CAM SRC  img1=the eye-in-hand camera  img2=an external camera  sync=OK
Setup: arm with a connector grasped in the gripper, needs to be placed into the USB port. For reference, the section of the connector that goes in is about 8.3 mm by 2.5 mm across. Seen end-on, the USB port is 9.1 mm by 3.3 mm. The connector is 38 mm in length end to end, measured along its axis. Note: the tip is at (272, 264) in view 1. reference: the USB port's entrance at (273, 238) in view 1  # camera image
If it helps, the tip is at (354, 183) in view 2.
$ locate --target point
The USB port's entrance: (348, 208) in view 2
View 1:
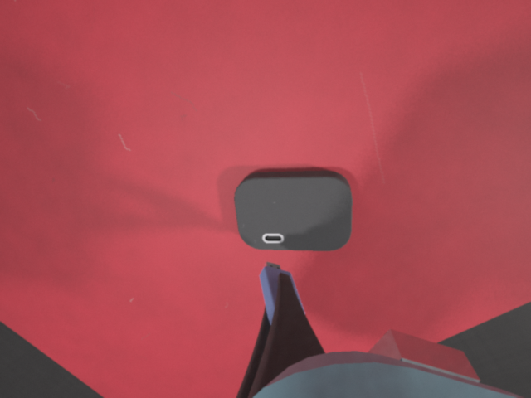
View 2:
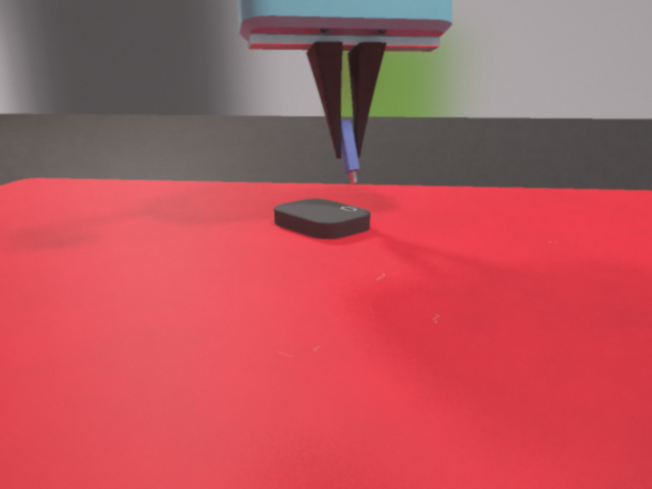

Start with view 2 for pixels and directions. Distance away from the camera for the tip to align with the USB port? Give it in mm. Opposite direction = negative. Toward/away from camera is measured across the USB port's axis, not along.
-5.6
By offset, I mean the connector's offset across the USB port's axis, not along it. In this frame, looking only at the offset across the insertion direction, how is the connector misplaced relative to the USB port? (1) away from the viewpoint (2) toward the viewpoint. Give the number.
1
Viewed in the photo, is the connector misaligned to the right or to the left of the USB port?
Right
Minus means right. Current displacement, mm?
-3.5 mm
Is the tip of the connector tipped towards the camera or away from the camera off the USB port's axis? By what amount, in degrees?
17° towards
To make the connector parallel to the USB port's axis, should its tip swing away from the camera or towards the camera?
away
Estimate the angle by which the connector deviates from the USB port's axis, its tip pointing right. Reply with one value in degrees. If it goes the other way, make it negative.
10
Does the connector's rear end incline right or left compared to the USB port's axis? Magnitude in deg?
10° left
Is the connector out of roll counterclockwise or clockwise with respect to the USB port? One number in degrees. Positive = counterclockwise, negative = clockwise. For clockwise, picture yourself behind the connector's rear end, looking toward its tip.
-29
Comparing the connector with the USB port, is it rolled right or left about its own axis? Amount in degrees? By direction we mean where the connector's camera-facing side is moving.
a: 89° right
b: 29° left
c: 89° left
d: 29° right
b
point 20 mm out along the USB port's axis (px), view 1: (266, 259)
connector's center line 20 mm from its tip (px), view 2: (348, 151)
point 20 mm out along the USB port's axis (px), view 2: (348, 176)
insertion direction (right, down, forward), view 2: [0.02, 0.95, 0.30]
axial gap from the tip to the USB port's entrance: 14.7 mm
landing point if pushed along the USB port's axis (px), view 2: (354, 206)
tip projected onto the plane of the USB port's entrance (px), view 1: (277, 248)
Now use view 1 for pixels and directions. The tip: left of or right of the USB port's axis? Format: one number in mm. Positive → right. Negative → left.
3.7
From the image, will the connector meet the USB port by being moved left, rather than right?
Yes
